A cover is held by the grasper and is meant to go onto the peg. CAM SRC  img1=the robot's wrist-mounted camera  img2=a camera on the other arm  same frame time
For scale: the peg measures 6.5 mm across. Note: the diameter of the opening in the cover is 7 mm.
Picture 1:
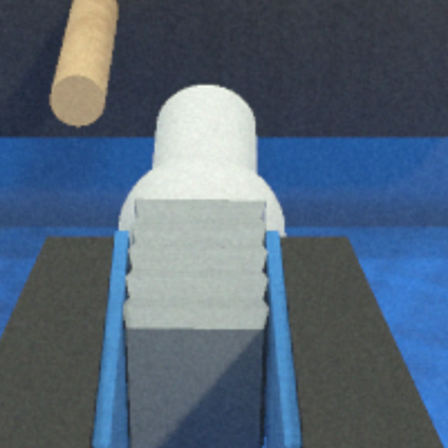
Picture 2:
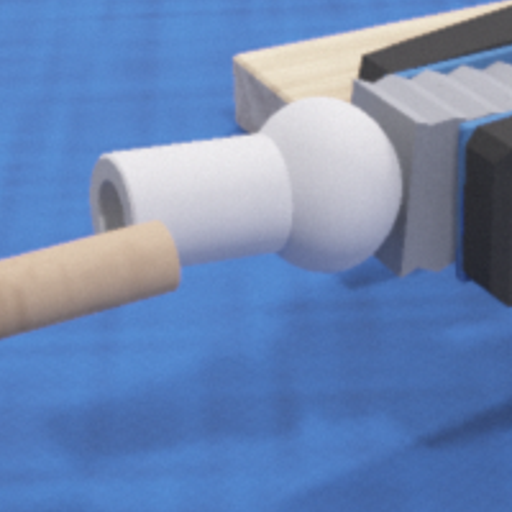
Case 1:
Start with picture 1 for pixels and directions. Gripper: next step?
Swing the cover's tail end 6 degrees toward the viewer, pivoting on its leading end. Move the cover 15.5 mm to the left and 1.4 mm toward the viewer. Then guide it straight on.

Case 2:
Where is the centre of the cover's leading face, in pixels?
(206, 128)

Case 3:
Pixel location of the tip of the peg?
(77, 100)

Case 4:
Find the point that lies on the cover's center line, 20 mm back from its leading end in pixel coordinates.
(202, 220)

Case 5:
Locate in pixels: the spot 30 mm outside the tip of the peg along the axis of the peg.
(55, 216)

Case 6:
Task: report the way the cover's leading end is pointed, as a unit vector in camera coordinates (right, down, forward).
[0.03, -0.61, 0.79]

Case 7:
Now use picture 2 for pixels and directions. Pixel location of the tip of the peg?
(164, 255)

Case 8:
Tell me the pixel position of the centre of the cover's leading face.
(111, 215)

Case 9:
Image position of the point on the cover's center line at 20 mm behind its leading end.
(297, 189)

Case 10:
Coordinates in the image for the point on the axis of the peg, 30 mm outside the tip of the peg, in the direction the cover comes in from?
(454, 177)

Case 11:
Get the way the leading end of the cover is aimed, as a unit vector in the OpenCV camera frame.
[-0.90, 0.16, -0.40]

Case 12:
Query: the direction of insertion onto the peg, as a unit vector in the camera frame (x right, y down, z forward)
[-0.89, 0.26, -0.37]

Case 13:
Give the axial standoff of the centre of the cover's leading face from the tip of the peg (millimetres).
1.2

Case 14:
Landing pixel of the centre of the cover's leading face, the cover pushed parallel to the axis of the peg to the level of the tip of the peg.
(99, 218)

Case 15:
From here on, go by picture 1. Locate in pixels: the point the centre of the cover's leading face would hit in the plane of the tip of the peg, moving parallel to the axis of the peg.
(206, 124)

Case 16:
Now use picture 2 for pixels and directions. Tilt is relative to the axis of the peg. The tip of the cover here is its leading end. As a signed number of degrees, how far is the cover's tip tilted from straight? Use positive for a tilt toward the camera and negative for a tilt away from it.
+2°

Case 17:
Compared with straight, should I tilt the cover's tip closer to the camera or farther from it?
Farther from the camera.
